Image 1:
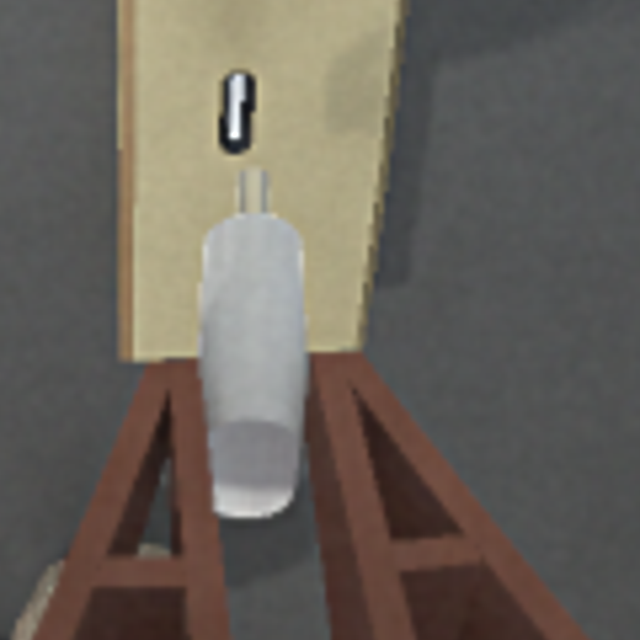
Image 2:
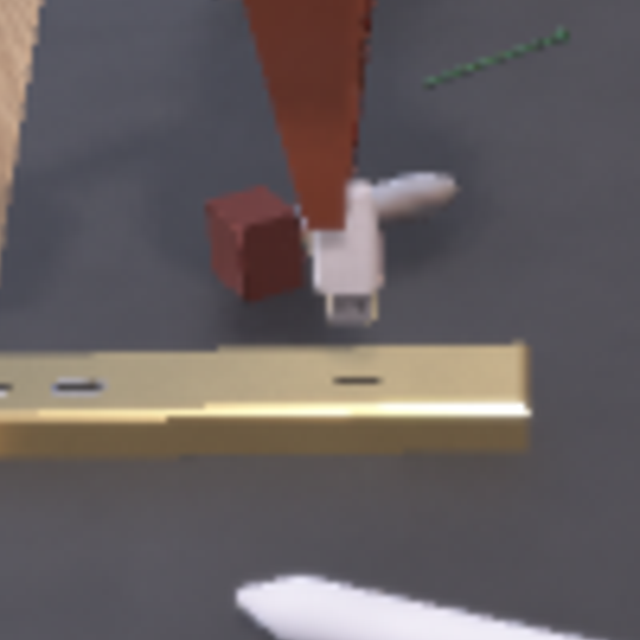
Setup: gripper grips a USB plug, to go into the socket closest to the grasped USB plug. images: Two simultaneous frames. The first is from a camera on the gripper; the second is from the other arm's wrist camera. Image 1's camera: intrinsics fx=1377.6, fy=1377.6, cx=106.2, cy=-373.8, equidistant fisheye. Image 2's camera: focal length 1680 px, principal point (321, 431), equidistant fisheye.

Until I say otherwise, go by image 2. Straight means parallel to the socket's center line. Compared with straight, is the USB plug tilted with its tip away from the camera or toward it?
It's tilted with its tip away from the camera.
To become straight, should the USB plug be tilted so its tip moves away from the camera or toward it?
It should be tilted so its tip moves toward the camera.
